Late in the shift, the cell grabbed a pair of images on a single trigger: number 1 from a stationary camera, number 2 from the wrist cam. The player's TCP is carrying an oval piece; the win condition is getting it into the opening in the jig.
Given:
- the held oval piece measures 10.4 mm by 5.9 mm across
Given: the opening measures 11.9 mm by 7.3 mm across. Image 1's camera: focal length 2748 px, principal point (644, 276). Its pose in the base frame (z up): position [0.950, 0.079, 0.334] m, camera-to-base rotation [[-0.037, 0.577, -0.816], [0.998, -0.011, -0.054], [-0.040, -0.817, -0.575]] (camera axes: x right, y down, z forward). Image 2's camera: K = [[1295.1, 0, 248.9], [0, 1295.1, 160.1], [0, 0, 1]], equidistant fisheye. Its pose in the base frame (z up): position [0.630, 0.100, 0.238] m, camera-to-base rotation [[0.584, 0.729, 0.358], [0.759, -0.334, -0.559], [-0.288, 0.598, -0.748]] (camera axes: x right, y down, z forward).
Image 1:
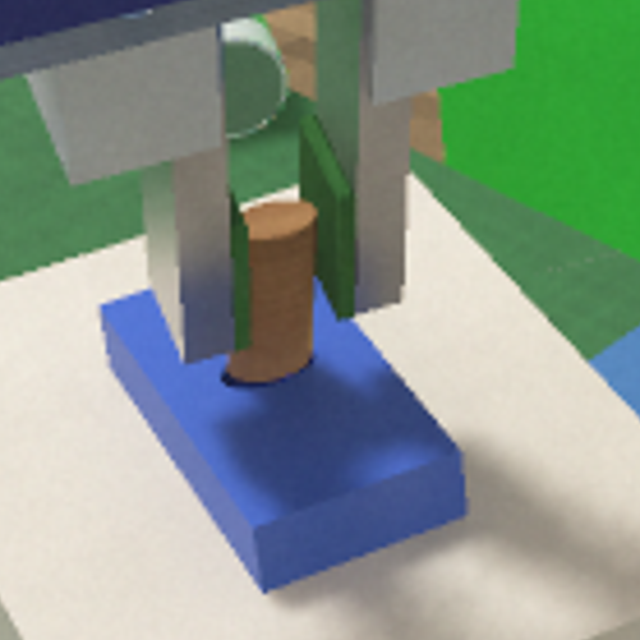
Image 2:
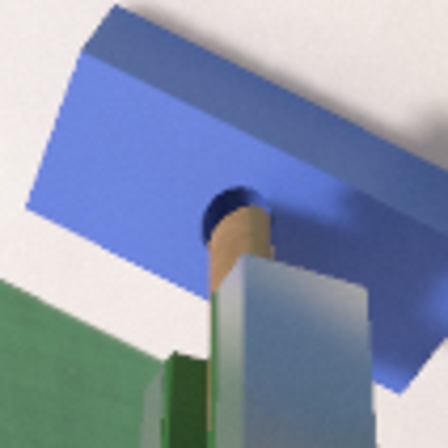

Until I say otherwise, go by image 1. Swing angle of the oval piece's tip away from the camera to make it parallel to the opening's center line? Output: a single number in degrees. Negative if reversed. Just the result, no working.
-18
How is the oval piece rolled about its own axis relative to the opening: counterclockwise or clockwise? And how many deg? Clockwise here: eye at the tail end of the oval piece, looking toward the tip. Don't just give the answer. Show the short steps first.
Across its tip, its midline runs from (229, 373) to (310, 351)
Matched to the opening, that would run from (230, 375) to (309, 348)
So it's rolled about 5° clockwise
Final answer: Clockwise, 5°
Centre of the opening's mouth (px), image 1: (267, 365)
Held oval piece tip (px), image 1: (270, 362)
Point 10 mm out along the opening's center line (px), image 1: (257, 298)
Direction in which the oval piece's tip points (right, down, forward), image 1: [-0.12, 0.62, 0.77]
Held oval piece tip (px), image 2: (239, 233)
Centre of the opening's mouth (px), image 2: (235, 225)
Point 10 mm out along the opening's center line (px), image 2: (207, 285)
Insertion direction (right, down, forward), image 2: [0.29, -0.60, 0.75]
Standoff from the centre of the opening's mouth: 1.0 mm
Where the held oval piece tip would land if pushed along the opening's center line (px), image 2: (242, 228)
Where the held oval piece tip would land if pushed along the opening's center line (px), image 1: (271, 368)
